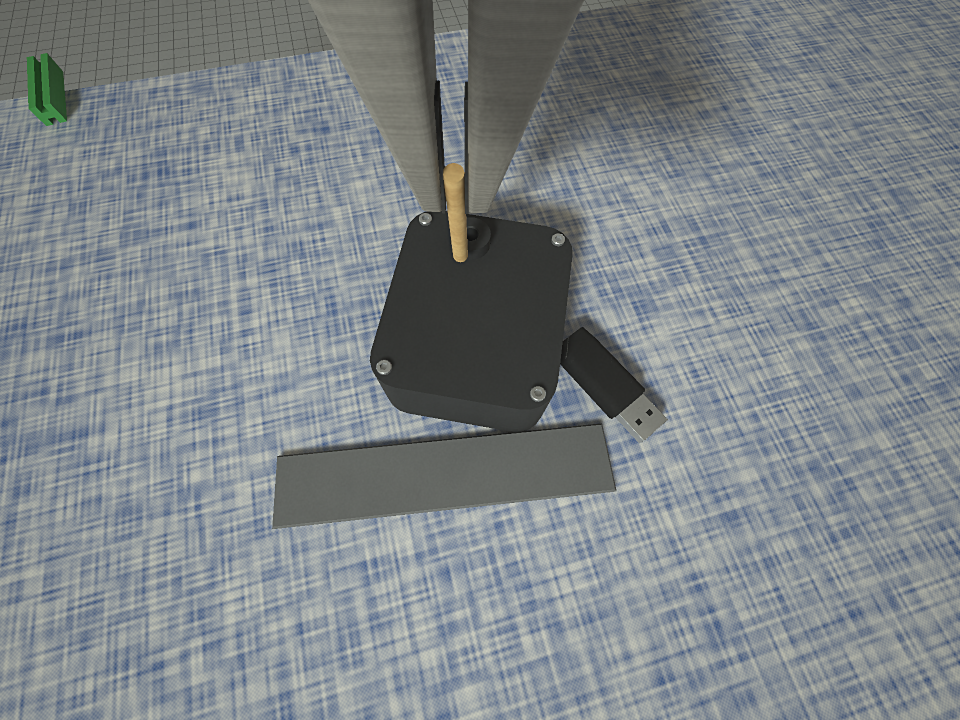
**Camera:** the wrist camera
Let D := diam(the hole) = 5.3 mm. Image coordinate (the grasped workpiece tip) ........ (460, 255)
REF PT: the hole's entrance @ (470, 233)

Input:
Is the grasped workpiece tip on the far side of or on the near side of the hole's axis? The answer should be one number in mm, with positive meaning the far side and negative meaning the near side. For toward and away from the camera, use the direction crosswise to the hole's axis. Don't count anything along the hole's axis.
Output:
-12.2
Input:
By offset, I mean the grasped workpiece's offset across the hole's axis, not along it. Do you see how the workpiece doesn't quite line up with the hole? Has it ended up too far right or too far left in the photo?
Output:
It's ended up too far left.
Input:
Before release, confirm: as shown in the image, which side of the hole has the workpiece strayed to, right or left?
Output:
Left
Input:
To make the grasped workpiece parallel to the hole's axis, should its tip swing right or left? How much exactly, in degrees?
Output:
0.9° left
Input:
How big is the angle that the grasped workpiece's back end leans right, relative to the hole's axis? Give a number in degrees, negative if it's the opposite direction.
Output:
-0.9
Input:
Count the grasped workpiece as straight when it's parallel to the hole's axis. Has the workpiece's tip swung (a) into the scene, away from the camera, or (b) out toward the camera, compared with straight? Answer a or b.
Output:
a
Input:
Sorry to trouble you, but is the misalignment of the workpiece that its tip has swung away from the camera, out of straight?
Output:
Yes
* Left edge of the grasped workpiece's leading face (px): (453, 255)
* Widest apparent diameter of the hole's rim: 16 px
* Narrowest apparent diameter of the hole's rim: 13 px
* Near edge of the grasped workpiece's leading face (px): (460, 262)
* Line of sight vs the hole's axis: 38.4°
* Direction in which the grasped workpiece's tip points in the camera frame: [-0.01, 0.18, 0.98]
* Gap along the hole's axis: 5.2 mm
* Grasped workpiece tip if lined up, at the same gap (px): (470, 223)
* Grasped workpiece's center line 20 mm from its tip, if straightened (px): (458, 209)
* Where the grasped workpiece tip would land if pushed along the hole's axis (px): (460, 265)
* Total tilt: 12.0°
